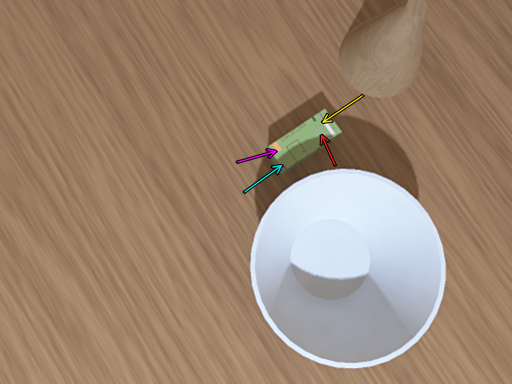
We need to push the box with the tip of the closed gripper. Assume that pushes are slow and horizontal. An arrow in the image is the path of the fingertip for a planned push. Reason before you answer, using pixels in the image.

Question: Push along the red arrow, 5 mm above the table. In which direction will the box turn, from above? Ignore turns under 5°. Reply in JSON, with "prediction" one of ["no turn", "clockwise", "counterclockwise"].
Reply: Center of mass: [303, 142]
Path: [335, 165] to [321, 135]
Looking along the push, its line passes 22 mm right of the center of mass.
Pushing on the right turns it counterclockwise.
Answer: {"prediction": "counterclockwise"}
